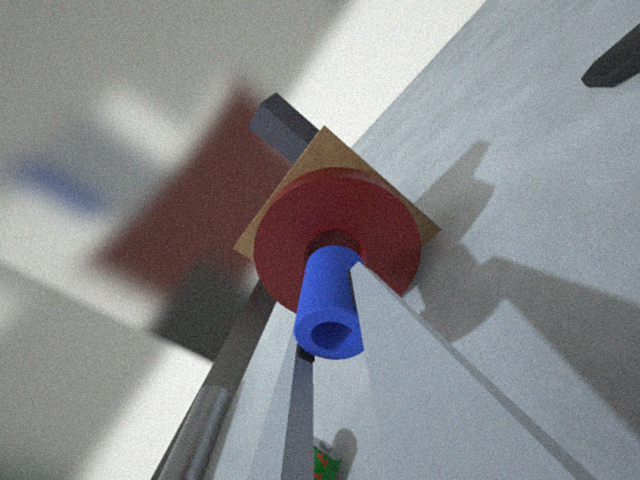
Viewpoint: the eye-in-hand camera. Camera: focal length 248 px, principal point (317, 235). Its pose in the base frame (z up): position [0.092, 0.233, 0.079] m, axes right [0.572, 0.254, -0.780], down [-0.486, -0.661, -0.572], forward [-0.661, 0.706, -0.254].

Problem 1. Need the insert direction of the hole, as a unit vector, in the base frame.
[-0.37, 0.93, 0.00]

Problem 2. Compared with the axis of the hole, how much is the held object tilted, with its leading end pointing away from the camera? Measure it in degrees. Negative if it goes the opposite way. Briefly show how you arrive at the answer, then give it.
If it were straight, the held object would be seen about 34° from end-on
It's seen about 38° from end-on
Its tail end leans 38 - 34 = 4° further from the camera, so its leading end points nearer to the camera
=> -4

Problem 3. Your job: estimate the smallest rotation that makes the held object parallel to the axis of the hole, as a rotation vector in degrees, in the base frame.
[0, 0, 6]

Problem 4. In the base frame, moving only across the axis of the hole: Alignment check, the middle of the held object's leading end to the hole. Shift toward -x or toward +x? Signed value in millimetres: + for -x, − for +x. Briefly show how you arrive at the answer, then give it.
Move to the right ≈ 0.5 mm, along [0.65, 0.26, -0.71]
Move further from the camera ≈ 1.8 mm, along [-0.66, -0.27, -0.70]
x: 0.5 × 0.65 + 1.8 × -0.66 = -0.9 mm
=> 0.9

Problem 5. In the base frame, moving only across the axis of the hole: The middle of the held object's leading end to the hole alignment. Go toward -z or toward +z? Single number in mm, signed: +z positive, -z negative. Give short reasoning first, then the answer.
Move to the right ≈ 0.5 mm, along [0.65, 0.26, -0.71]
Move further from the camera ≈ 1.8 mm, along [-0.66, -0.27, -0.70]
z: 0.5 × -0.71 + 1.8 × -0.7 = -1.6 mm
=> -1.6

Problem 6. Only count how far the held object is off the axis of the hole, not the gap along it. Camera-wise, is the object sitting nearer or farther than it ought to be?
nearer

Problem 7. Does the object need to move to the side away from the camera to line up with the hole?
Yes

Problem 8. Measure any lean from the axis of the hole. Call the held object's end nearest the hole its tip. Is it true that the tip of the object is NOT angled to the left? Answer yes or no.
yes

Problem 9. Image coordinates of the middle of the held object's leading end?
(335, 270)

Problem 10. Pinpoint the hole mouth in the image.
(335, 258)

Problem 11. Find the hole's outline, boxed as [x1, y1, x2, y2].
[308, 233, 362, 280]

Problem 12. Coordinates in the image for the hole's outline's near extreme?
(333, 233)

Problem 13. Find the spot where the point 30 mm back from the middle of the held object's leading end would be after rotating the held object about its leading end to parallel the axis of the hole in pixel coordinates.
(339, 329)

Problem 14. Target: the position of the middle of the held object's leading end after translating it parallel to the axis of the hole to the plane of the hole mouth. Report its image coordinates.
(334, 254)

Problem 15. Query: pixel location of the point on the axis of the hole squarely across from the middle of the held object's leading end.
(336, 273)
